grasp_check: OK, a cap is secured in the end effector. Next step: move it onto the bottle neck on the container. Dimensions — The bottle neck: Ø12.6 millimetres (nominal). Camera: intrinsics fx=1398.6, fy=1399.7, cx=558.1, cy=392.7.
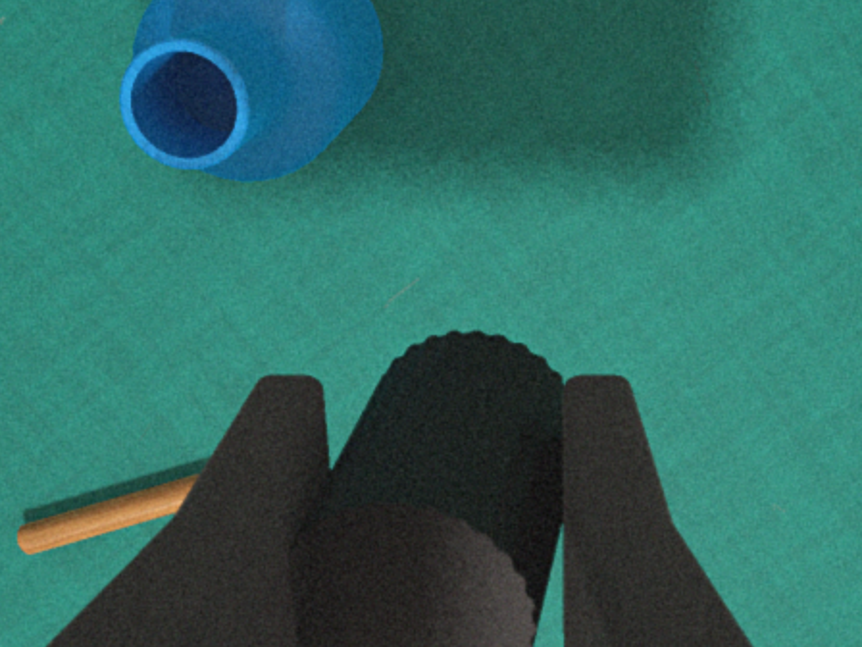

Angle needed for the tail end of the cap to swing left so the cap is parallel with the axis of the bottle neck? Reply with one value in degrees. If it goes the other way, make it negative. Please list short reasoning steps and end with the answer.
Leading end at (476, 426)
20 mm back along its center line: (428, 553)
If it were straight, that would be at (461, 522)
The difference has a component of 34.5 px left
At about 13.41 px/mm, that's 34.5 / 13.41 = 2.6 mm
Its tail end leans asin(2.6 / 20) = 7° that way, so its leading end points right
=> -7
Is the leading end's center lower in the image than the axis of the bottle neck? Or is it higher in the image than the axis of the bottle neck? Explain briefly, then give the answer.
Leading end at (476, 426), bottle neck at (184, 105)
Gap along the axis ≈ 22.9 mm
Pushed straight on, it lands at (488, 347)
Its miss has a component of 242.3 px down in the image
Scale that way ≈ 9.83 px/mm
Offset = 242.3 / 9.83 = 24.6 mm
=> lower
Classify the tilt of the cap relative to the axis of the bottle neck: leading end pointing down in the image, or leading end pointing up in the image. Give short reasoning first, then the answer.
Leading end at (476, 426)
20 mm back along its center line: (428, 553)
If it were straight, that would be at (461, 522)
The difference has a component of 33.0 px down in the image
At about 12.19 px/mm, that's 33.0 / 12.19 = 2.7 mm
Its tail end leans asin(2.7 / 20) = 8° that way, so its leading end points up in the image
=> up
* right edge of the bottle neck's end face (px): (248, 105)
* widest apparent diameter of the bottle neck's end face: 136 px
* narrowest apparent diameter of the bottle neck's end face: 124 px
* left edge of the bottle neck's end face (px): (119, 105)
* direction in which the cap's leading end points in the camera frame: [0.13, -0.45, 0.88]
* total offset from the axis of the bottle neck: 38.2 mm
